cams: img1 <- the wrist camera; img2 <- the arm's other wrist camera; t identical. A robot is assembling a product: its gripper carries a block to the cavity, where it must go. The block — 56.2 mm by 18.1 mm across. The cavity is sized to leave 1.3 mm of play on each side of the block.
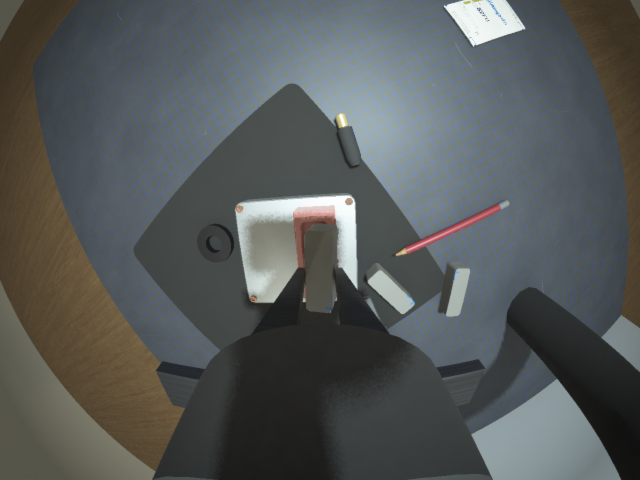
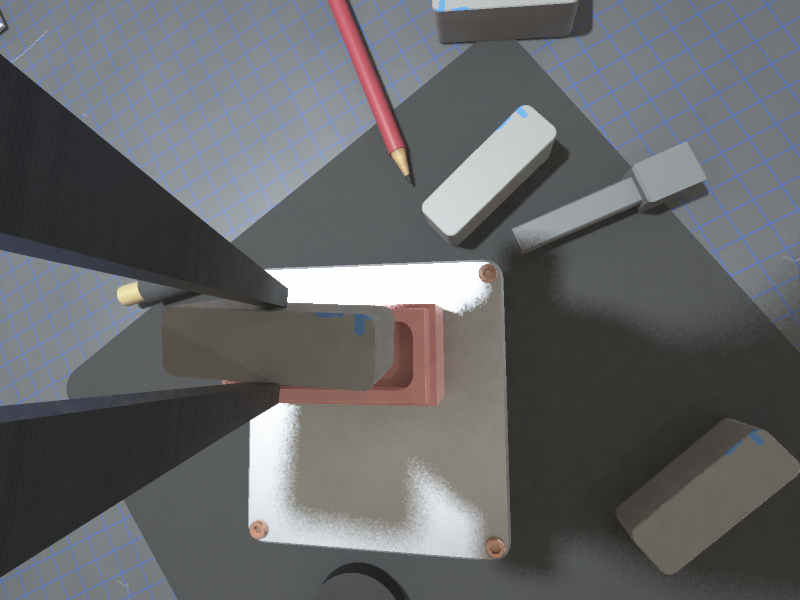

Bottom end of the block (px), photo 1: (324, 262)
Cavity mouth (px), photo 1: (316, 259)
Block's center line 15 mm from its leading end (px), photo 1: (320, 270)
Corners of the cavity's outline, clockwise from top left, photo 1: (299, 222), (327, 220), (332, 293), (306, 294)
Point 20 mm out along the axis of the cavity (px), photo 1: (314, 269)
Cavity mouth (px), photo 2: (319, 355)
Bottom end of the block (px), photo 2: (297, 334)
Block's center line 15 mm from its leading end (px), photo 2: (273, 343)
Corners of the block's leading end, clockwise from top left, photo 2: (208, 298), (394, 306), (393, 371), (209, 359)
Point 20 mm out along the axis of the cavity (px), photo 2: (292, 358)
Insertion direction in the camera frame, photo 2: [0.20, 0.08, 0.98]
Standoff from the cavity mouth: 12.7 mm
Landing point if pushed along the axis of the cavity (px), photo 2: (313, 334)
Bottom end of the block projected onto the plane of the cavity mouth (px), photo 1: (325, 256)
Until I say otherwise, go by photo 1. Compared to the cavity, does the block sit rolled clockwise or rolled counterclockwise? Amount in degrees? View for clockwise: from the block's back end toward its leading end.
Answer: 3.5 deg clockwise
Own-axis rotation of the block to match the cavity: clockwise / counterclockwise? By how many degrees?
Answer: 3.5 deg counterclockwise
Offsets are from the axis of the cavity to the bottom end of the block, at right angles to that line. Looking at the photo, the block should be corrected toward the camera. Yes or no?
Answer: No
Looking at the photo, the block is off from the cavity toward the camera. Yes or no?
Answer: Yes
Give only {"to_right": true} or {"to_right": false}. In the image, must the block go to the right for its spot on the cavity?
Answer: {"to_right": false}
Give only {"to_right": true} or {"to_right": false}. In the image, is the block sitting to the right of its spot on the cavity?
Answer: {"to_right": true}
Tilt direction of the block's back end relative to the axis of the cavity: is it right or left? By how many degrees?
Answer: 9.1 deg left
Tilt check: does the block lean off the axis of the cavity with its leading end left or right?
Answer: Right
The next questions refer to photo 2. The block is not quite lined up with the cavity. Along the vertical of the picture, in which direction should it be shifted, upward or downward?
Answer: Downward
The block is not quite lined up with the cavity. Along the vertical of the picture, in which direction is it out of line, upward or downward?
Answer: Upward
